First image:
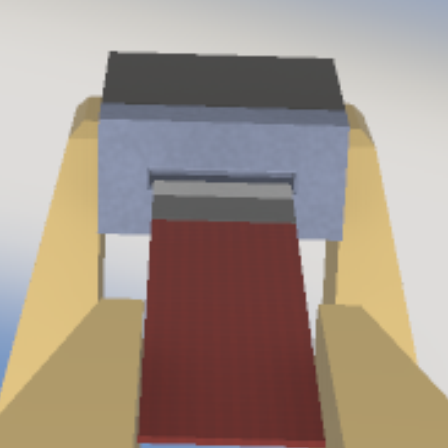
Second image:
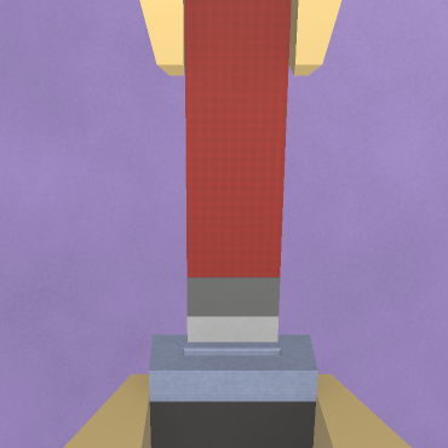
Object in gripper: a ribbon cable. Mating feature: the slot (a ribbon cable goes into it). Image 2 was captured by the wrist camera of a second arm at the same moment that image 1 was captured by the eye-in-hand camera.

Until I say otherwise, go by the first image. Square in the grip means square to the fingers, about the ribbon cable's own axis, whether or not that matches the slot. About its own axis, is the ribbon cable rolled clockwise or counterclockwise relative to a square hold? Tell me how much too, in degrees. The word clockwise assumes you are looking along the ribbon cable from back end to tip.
0°
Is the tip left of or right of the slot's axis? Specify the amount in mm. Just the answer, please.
0.0 mm
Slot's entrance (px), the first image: (222, 180)
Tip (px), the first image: (222, 187)
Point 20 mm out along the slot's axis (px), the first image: (224, 257)
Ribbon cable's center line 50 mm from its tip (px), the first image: (230, 423)
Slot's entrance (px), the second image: (232, 351)
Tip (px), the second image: (232, 340)
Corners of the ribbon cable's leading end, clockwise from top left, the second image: (187, 338), (277, 338), (277, 341), (187, 341)
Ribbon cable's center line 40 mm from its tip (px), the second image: (237, 54)
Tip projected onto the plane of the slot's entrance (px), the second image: (232, 351)
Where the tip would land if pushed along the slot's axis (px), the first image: (222, 180)
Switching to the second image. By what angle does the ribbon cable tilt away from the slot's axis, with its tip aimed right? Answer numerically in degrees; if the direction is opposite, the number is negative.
0
